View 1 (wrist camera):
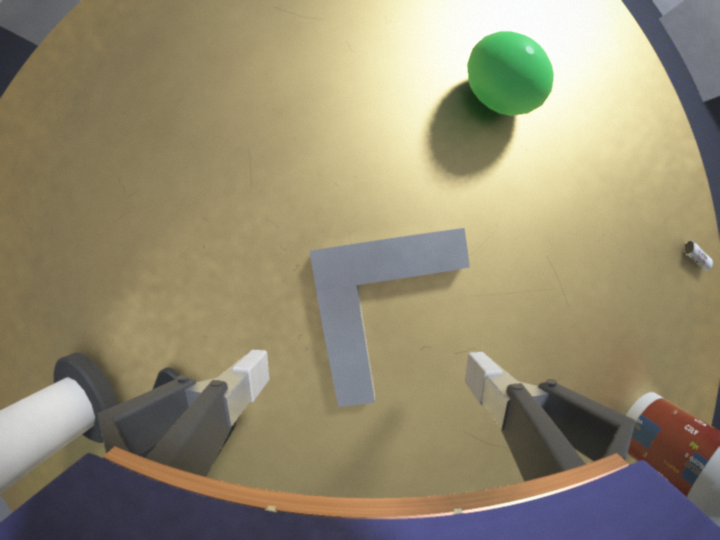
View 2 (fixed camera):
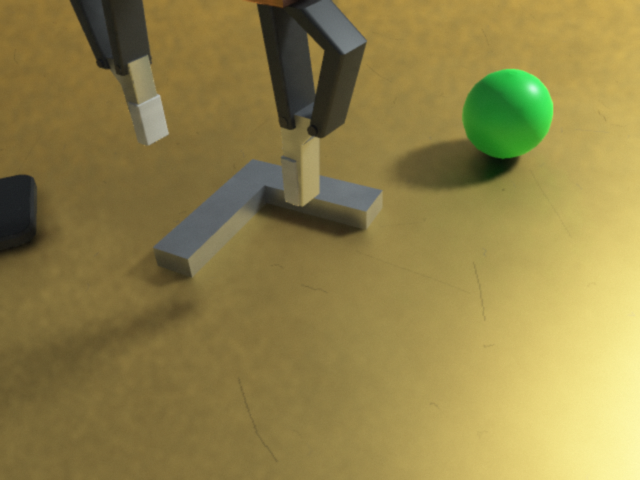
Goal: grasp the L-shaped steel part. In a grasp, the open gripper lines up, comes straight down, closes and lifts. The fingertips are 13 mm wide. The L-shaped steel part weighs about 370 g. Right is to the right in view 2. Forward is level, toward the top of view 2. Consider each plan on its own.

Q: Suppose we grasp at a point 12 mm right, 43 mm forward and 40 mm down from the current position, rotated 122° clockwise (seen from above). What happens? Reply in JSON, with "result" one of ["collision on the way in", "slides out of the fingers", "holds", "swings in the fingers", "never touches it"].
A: {"result": "slides out of the fingers"}

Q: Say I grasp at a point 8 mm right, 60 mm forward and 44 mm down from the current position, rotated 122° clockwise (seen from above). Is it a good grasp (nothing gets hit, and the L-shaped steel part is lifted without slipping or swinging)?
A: No.

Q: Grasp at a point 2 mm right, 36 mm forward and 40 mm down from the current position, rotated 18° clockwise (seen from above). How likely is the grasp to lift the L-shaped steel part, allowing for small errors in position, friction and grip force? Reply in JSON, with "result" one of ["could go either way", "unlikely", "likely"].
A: {"result": "likely"}

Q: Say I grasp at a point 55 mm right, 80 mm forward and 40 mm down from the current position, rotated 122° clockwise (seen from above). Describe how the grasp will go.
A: A finger hits the L-shaped steel part on the way in.

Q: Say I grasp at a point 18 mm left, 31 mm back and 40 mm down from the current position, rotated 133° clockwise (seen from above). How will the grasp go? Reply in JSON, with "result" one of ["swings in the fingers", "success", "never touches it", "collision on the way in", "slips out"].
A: {"result": "slips out"}

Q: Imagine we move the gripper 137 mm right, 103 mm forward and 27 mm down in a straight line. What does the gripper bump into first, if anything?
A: The ball
